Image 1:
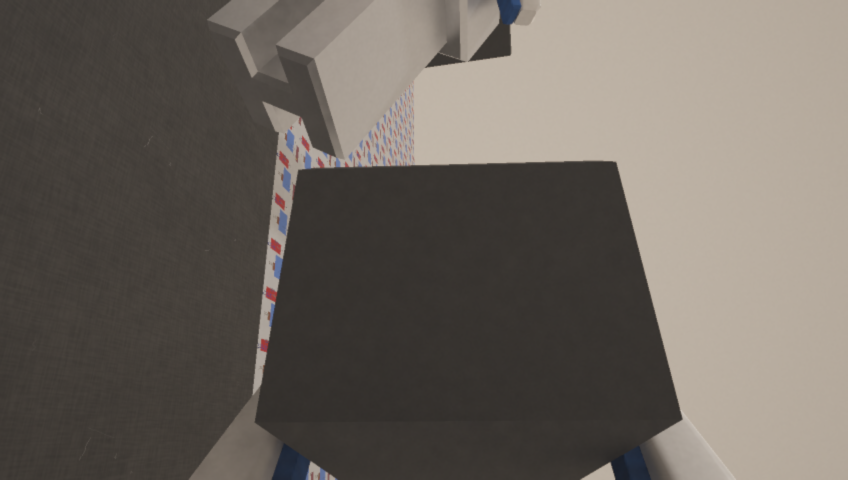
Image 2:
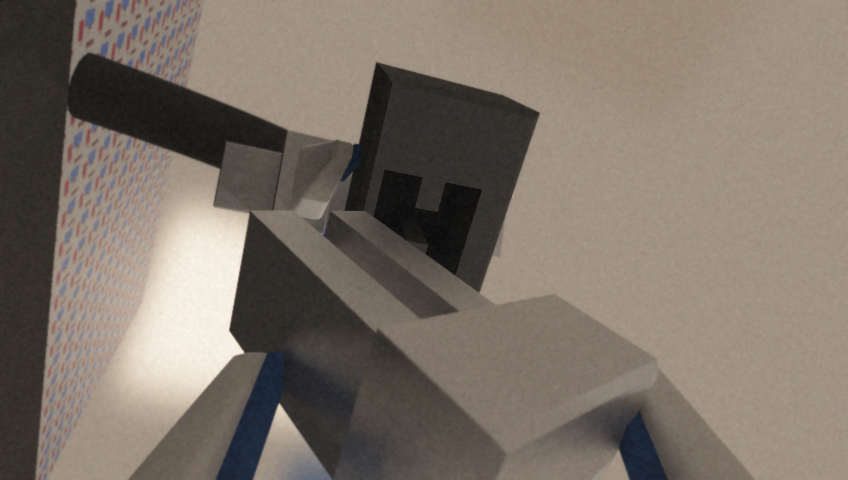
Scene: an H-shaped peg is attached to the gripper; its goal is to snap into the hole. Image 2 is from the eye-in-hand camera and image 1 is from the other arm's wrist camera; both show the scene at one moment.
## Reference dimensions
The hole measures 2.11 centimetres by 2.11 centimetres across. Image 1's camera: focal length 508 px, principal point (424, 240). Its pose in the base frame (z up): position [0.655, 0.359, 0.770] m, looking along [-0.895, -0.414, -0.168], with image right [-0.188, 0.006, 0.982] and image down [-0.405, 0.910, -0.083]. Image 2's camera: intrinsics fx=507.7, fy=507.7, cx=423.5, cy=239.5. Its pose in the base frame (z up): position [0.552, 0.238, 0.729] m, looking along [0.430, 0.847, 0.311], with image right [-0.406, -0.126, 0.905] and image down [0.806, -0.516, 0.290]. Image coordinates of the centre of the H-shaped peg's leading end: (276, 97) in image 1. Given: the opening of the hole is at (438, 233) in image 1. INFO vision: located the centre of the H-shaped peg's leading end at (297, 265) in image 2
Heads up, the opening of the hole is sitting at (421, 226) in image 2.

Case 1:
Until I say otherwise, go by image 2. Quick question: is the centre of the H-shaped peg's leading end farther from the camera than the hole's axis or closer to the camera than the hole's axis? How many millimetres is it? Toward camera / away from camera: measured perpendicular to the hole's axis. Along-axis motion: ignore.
7.2 mm closer

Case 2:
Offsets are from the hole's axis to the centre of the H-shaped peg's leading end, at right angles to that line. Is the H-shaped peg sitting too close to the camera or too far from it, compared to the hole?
Too close

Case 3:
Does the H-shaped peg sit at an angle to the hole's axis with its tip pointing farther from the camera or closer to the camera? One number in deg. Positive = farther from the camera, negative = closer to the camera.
-12

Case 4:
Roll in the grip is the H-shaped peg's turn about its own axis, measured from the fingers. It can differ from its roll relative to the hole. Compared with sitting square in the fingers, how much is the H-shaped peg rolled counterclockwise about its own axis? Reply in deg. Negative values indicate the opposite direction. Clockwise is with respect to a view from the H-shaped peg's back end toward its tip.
-22

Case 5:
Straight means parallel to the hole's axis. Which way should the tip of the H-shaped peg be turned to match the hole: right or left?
Right

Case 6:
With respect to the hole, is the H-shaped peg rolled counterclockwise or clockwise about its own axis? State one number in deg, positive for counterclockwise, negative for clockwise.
-2

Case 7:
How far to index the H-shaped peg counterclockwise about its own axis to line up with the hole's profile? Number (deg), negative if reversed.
2
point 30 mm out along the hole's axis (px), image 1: (436, 75)
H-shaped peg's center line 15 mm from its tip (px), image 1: (334, 41)
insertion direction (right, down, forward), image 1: [0.00, 0.85, -0.53]
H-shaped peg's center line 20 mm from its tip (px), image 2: (367, 335)
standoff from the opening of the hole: 24.4 mm
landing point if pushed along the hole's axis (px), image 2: (304, 211)
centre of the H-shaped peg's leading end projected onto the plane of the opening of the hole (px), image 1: (247, 231)

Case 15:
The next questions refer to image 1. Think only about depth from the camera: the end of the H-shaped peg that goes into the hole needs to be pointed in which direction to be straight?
Toward the camera

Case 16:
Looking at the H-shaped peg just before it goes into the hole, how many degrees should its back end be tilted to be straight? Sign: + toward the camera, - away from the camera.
-8°
